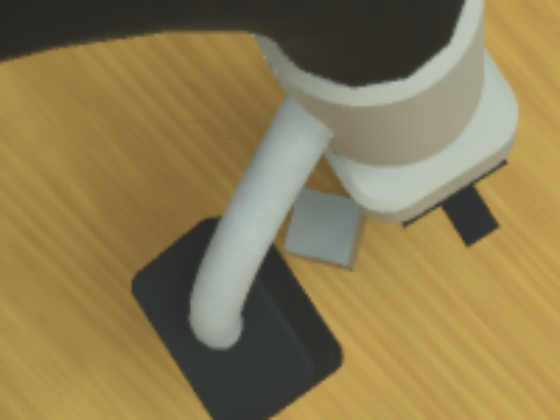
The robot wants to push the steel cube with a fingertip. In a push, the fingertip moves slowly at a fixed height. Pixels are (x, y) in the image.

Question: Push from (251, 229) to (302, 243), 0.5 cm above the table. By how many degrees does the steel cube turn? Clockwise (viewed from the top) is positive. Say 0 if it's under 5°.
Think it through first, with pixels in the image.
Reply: In the image, it goes mostly right.
The center of mass is at (327, 230).
The push's line passes below the center of mass.
Pushing right, below the center of mass, turns it counterclockwise.
Answer: -37
